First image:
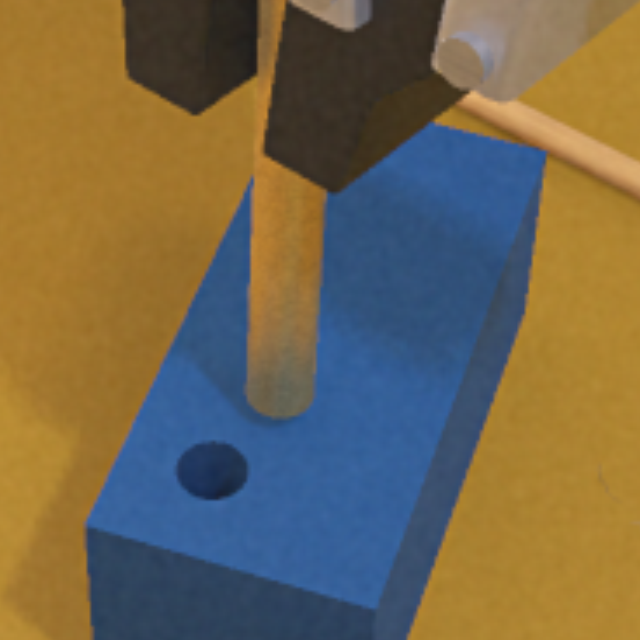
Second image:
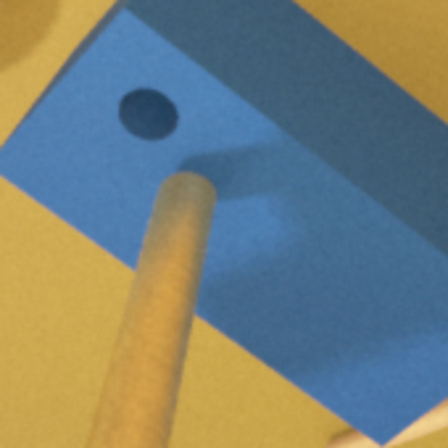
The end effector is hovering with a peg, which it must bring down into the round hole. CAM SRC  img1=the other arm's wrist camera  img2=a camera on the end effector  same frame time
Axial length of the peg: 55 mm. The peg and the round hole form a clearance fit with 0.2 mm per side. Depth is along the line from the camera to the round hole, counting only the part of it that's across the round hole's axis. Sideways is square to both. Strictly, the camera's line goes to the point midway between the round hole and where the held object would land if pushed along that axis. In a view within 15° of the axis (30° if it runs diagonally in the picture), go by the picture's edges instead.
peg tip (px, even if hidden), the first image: (279, 400)
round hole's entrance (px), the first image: (212, 470)
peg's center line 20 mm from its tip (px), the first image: (286, 257)
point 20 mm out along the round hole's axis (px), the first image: (211, 344)
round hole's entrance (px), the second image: (148, 114)
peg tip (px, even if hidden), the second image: (188, 189)
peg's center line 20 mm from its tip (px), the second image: (154, 331)
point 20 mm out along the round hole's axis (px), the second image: (85, 233)
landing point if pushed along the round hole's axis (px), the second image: (192, 180)
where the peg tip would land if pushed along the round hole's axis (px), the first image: (279, 409)
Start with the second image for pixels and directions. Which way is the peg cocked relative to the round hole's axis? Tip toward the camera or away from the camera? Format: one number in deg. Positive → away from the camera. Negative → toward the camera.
-1
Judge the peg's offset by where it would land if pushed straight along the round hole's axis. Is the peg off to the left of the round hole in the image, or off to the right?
It's off to the right.
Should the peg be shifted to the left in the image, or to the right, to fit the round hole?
It should be shifted to the left.
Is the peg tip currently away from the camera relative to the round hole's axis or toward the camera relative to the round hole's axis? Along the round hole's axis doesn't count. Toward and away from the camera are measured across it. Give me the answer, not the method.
away
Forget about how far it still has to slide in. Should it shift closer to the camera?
Yes
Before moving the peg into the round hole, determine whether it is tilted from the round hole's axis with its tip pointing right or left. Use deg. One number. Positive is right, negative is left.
-6
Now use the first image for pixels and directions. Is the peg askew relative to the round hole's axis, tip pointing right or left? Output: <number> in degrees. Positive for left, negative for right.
1
